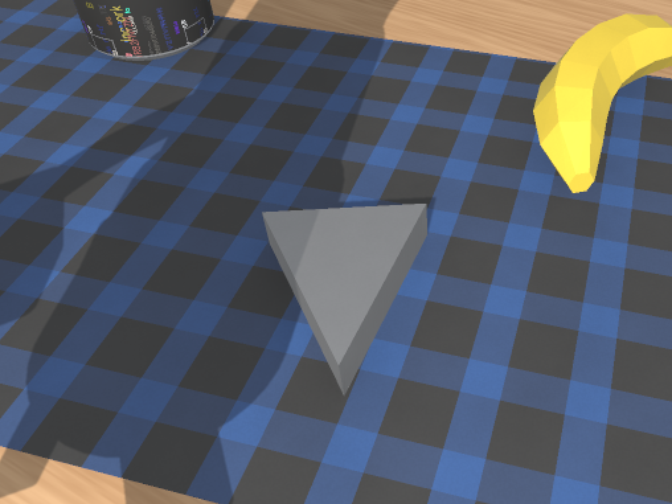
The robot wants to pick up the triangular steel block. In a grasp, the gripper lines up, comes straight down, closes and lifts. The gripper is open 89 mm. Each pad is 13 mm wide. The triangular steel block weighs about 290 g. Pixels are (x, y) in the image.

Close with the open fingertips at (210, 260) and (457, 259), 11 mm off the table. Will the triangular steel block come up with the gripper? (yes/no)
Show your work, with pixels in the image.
Way in: clear.
The fingers overlap it by 6 mm from their tips.
Width at the pads: 47 mm
Once gripped, the pads press on it about 25° from head-on.
Weight: about 290 g
Center of mass: (345, 269), 3 mm horizontally from the middle of where it's gripped
The pads can hold that.
Answer: yes
